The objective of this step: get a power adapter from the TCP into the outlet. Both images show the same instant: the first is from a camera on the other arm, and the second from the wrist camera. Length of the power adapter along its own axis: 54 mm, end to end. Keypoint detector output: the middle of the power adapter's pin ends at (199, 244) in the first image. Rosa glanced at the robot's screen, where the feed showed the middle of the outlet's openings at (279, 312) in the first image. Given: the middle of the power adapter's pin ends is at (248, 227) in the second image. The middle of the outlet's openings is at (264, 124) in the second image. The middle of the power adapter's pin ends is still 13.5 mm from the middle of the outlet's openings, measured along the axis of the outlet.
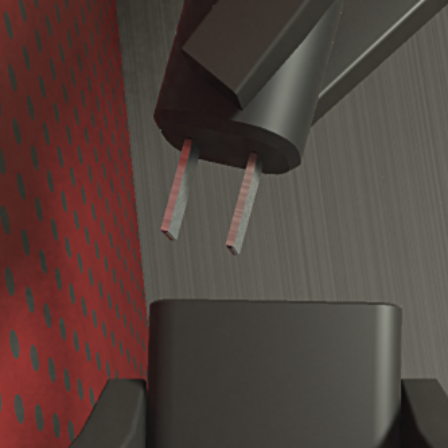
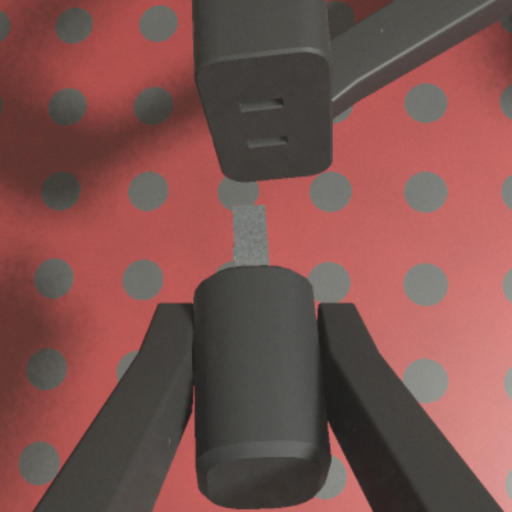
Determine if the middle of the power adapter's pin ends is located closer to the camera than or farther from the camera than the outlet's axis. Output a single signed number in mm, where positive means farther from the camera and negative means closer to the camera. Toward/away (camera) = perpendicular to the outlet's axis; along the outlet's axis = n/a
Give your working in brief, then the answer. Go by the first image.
The first image: tip at (199, 244), outlet at (279, 312)
The second image: tip at (248, 227), outlet at (264, 124)
Let g be the gap along the axis, d the offset away from the first image's camera, and s the offset to the right in the first image
s ≈ -15.0 mm
In the first image it looks 12.4 mm out along the axis: 0.99 g - 0.16 d - 0.01 s = 12.4
In the second image it looks -4.6 mm across the axis (right is positive): -1.0 d - 0.1 s = -4.6
Solving: g = 13.4 mm, d = 6.1 mm
Answer: 6.1
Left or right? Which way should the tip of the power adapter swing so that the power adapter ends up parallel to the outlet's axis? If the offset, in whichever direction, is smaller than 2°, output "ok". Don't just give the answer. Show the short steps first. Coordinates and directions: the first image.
Tip at (199, 244)
20 mm back along its center line: (227, 141)
If it were straight, that would be at (202, 138)
The difference has a component of 25.4 px right
At about 5.32 px/mm, that's 25.4 / 5.32 = 4.8 mm
Its tail end leans asin(4.8 / 20) = 14° that way, so its tip points left
Answer: Right
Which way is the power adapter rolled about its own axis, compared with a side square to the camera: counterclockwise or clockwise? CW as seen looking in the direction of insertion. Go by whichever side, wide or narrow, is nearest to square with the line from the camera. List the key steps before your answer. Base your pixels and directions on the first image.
Across its tip, its midline runs from (164, 235) to (235, 252)
Square to the camera, that would run from (163, 233) to (236, 254)
So it's rolled about 16° clockwise
Answer: Clockwise
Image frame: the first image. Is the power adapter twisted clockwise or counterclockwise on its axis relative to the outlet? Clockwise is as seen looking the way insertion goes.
Clockwise
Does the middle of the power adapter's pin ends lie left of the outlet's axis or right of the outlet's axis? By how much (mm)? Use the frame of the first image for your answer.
15.0 mm left
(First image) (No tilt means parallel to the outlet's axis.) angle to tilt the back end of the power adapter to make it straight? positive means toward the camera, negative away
-2°
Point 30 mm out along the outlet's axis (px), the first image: (283, 147)
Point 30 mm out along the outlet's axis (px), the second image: (274, 275)
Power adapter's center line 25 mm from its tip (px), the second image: (254, 334)
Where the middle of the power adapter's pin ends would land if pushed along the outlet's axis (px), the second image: (244, 167)
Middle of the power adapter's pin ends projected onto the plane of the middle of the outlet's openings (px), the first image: (198, 315)
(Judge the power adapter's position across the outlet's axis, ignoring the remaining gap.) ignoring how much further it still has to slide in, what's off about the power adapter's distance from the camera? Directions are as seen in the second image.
it's too far
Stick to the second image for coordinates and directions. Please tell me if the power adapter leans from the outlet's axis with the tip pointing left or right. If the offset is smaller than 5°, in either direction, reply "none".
none
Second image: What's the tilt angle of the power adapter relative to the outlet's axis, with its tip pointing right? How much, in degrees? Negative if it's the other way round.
0
